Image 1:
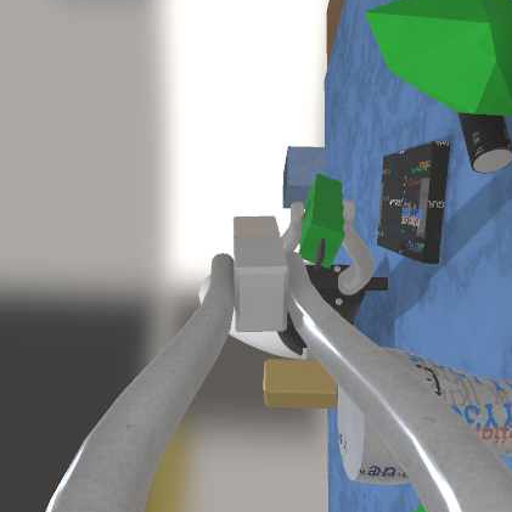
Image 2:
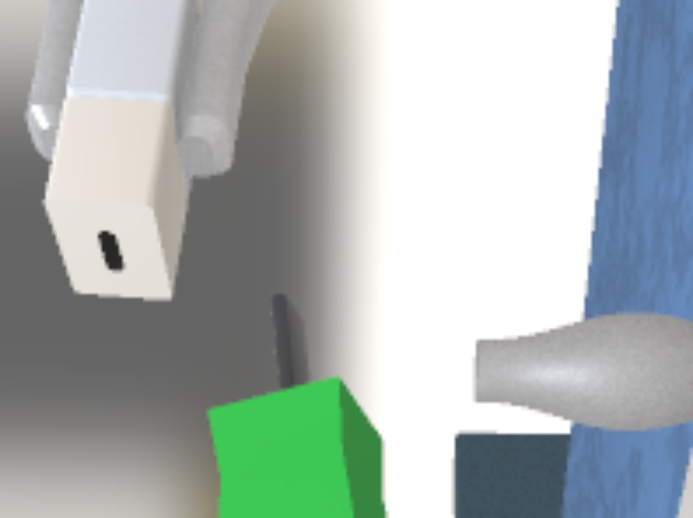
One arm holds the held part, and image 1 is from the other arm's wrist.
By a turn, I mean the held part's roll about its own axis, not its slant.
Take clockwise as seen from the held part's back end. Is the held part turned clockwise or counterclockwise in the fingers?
counterclockwise

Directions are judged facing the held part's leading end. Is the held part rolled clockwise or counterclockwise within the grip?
clockwise

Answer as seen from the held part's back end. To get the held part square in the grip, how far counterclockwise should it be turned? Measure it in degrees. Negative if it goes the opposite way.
-21

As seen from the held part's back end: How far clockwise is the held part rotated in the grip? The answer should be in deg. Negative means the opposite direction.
-21
